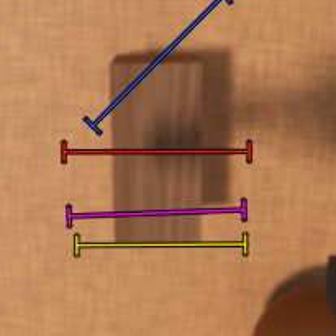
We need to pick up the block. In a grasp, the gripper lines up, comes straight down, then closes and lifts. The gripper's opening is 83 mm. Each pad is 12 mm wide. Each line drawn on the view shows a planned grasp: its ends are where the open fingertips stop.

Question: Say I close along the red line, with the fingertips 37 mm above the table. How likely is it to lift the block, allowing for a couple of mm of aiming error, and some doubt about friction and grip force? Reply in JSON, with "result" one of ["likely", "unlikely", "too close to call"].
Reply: {"result": "likely"}
